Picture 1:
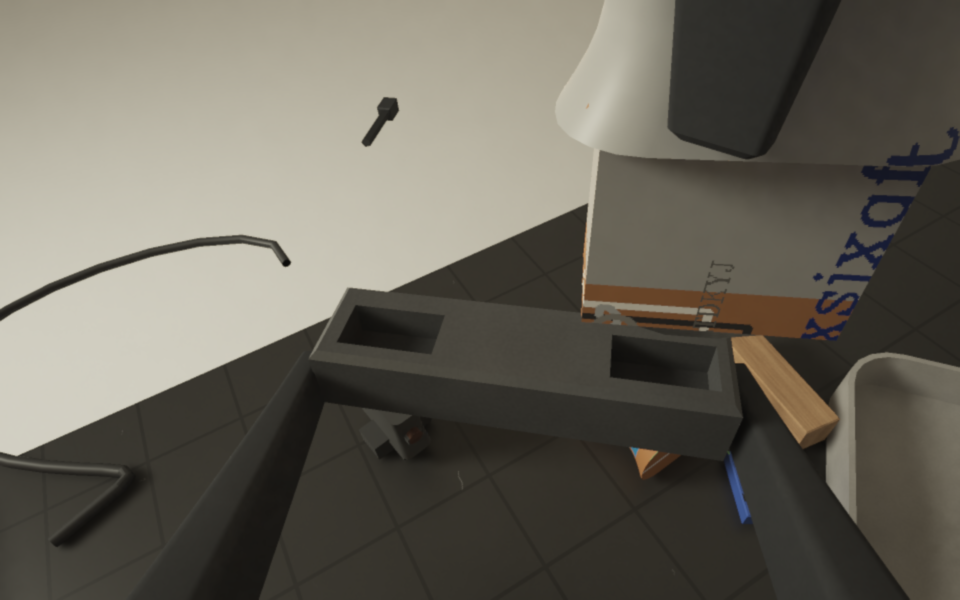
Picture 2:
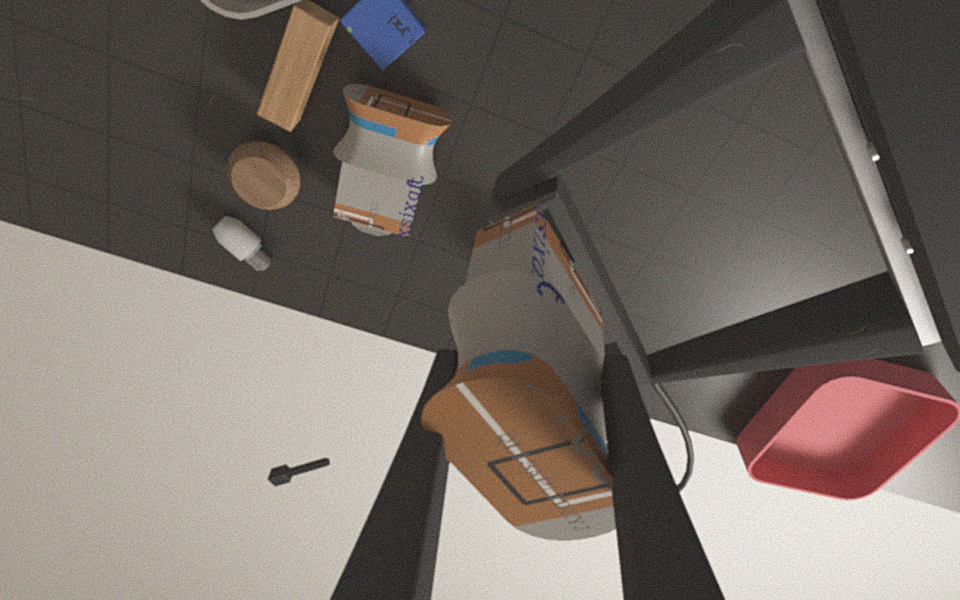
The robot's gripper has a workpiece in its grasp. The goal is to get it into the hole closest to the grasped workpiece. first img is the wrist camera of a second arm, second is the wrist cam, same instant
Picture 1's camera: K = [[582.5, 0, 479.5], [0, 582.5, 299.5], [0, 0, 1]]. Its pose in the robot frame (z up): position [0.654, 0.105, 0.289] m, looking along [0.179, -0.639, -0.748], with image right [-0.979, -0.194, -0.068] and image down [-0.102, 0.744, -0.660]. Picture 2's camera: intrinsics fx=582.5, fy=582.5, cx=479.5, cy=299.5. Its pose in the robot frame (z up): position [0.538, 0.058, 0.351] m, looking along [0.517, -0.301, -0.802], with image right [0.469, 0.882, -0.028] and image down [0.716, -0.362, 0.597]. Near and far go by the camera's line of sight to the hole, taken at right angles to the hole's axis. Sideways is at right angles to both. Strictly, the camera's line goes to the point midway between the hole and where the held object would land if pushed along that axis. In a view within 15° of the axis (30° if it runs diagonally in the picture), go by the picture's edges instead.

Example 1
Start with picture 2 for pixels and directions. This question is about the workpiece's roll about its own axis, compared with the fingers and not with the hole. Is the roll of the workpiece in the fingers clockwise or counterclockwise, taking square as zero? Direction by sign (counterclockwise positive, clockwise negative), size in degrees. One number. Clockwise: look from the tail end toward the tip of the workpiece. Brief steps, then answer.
Across its tip, its midline runs from (535, 259) to (550, 253)
Square in the fingers, that would run from (534, 255) to (551, 256)
So it's rolled about 29° counterclockwise
So: 29
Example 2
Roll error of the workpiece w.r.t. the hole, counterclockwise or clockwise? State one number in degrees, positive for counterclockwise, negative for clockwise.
3
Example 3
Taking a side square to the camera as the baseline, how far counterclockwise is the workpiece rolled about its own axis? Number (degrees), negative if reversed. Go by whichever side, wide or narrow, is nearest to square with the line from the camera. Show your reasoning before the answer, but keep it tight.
Across its tip, its midline runs from (535, 259) to (550, 253)
Square to the camera, that would run from (534, 255) to (551, 256)
So it's rolled about 30° counterclockwise
So: 30
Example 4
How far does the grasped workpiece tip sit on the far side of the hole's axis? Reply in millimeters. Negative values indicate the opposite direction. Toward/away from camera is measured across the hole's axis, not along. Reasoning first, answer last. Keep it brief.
Picture 2: tip at (542, 256), hole at (544, 242)
Picture 1: tip at (688, 327), hole at (664, 361)
Let g be the gap along the axis, d the offset away from picture 2's camera, and s the offset to the right in picture 2
s ≈ -0.5 mm
In picture 2 it looks 4.3 mm out along the axis: 0.54 g + 0.84 d = 4.3
In picture 1 it looks 2.9 mm across the axis (right is positive): -0.97 d - 0.25 s = 2.9
Solving: g = 12.4 mm, d = -2.9 mm
So: -2.9
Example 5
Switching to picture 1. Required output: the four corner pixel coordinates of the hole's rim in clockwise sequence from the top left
(612, 334), (716, 346), (722, 391), (609, 377)
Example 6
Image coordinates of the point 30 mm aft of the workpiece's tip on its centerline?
(724, 202)
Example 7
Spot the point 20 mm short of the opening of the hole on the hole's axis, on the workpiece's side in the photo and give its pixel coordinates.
(682, 295)
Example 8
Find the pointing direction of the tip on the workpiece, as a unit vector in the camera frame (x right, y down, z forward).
[0.04, 0.73, 0.68]
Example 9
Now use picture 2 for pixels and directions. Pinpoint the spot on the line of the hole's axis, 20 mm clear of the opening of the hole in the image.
(543, 277)
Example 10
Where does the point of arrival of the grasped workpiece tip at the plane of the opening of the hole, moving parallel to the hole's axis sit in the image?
(543, 235)
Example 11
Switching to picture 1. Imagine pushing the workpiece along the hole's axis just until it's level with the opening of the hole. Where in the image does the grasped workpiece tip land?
(677, 366)
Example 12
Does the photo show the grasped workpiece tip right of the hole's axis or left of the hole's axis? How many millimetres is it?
right, 2.9 mm
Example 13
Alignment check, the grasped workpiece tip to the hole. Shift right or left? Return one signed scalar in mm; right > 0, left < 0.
-2.9
